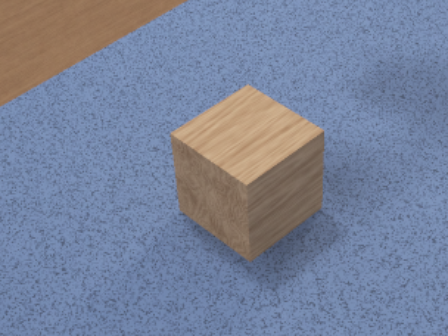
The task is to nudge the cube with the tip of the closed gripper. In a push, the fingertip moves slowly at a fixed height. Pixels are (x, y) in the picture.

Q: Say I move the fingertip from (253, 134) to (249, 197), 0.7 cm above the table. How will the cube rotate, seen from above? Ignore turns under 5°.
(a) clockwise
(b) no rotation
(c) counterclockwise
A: b
